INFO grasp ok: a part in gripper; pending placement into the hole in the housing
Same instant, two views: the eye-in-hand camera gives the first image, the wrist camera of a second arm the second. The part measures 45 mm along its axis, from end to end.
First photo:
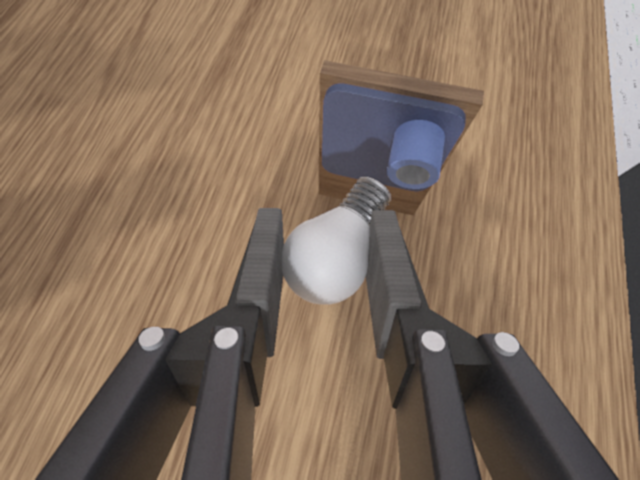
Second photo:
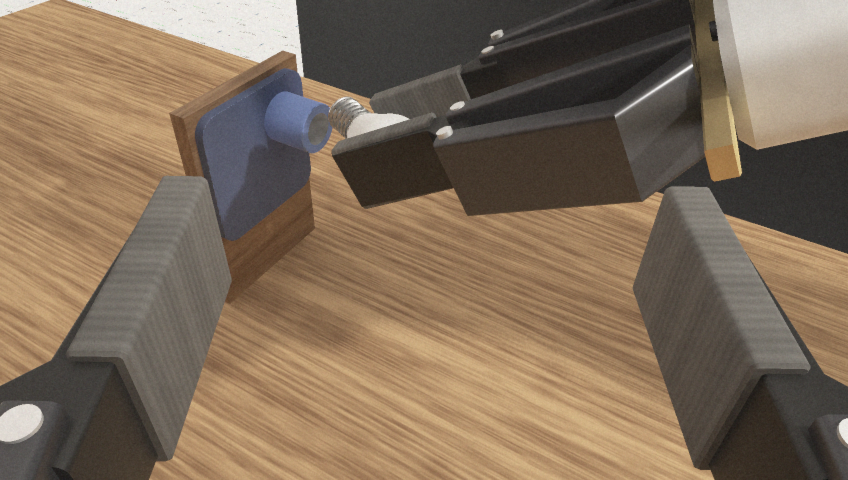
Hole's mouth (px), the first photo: [412, 175]
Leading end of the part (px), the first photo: [375, 189]
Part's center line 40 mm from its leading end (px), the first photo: [308, 282]
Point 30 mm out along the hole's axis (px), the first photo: [402, 236]
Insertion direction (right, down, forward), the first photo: [0.24, -0.90, 0.36]
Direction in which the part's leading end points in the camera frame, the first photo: [0.57, -0.79, 0.21]
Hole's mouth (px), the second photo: [318, 129]
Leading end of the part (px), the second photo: [342, 111]
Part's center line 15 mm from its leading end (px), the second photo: [364, 131]
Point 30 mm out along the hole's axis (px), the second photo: [375, 148]
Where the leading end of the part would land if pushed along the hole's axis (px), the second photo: [289, 94]
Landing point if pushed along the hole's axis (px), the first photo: [387, 131]
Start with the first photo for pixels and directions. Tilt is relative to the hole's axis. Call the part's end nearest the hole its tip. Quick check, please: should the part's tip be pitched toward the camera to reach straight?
No
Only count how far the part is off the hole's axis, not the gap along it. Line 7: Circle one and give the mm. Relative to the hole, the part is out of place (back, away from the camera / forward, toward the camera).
Forward, toward the camera, 26.0 mm
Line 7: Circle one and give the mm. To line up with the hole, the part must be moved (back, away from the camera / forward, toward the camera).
Back, away from the camera, 26.0 mm
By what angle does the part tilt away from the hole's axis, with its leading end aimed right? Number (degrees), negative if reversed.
21.5
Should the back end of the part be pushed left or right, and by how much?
Right, 21.5°
